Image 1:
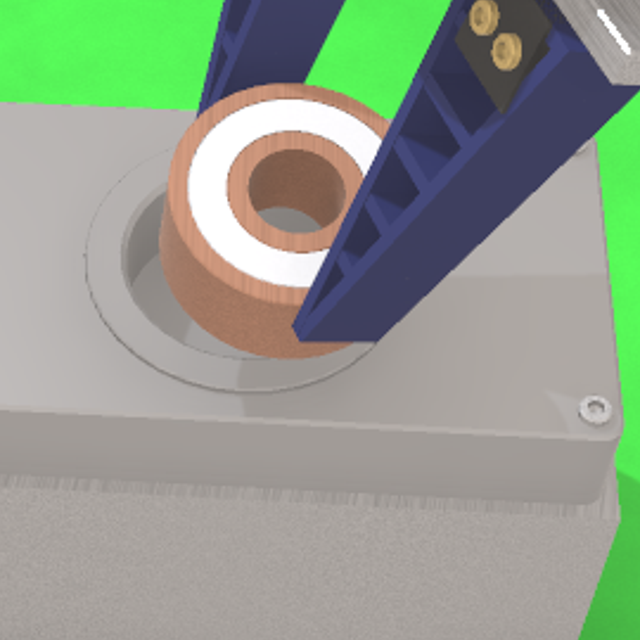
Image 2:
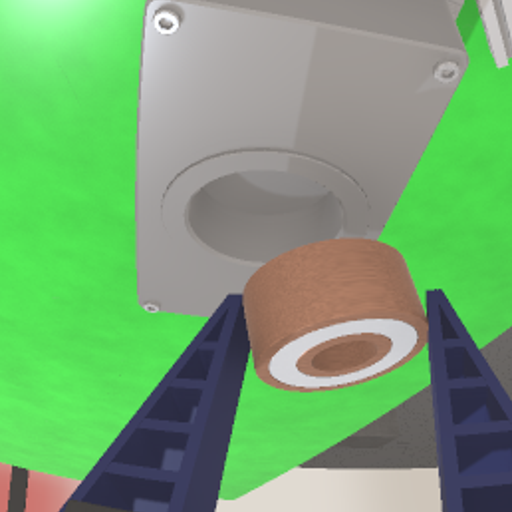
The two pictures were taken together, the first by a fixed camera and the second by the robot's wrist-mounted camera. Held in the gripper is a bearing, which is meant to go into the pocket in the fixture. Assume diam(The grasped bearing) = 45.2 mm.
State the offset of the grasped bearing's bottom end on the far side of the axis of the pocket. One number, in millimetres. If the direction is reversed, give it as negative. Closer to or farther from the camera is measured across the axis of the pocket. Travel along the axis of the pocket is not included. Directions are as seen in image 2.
-2.3
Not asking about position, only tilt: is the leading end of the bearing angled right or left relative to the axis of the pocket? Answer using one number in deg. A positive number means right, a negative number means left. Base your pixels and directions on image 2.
-9
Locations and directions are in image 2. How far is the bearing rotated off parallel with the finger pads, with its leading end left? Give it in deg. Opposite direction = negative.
+15
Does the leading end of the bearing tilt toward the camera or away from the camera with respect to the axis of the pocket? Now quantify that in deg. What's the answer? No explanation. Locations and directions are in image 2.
away, 1 degree
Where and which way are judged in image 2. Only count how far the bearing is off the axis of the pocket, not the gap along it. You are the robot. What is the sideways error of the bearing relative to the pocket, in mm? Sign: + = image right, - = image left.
+16.3 mm
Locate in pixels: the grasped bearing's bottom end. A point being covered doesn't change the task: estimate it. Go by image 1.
[282, 248]
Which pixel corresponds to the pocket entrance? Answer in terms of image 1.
[244, 257]
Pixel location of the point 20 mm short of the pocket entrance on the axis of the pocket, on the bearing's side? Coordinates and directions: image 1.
[250, 193]
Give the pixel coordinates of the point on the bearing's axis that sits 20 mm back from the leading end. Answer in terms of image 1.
[296, 193]
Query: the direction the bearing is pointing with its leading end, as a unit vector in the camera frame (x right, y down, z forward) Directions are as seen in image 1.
[-0.03, 0.48, 0.87]
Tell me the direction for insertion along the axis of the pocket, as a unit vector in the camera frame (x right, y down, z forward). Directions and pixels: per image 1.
[0.02, 0.61, 0.79]
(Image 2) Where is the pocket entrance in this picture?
[265, 224]
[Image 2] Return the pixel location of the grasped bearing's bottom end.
[326, 288]
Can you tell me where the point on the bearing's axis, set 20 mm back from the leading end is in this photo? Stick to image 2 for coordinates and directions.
[344, 353]
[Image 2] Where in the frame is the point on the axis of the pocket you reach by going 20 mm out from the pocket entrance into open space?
[265, 282]
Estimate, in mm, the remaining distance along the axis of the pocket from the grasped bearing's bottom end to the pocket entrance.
23.6 mm
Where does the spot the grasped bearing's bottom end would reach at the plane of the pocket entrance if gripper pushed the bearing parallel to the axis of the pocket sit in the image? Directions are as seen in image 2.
[320, 218]
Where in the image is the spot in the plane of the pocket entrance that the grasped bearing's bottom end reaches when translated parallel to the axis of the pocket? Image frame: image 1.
[273, 323]
